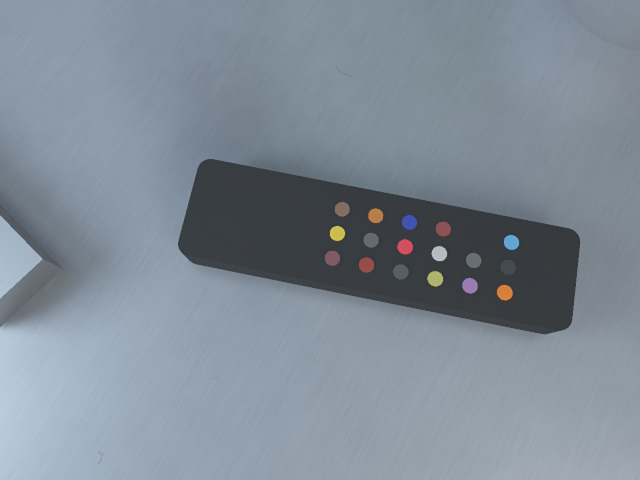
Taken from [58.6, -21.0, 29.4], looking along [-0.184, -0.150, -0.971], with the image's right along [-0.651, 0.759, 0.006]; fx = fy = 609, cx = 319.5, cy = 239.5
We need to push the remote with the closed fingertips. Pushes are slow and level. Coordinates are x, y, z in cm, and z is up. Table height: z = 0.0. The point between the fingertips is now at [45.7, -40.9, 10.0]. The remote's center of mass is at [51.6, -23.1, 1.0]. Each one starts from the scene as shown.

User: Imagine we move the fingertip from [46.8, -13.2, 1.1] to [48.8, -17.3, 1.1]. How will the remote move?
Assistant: It slides along with almost no turn.

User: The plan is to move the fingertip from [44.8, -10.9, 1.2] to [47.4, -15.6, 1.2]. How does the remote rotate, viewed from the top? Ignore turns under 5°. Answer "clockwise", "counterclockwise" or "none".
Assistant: none

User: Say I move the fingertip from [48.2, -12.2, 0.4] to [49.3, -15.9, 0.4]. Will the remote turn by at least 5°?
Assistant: No.
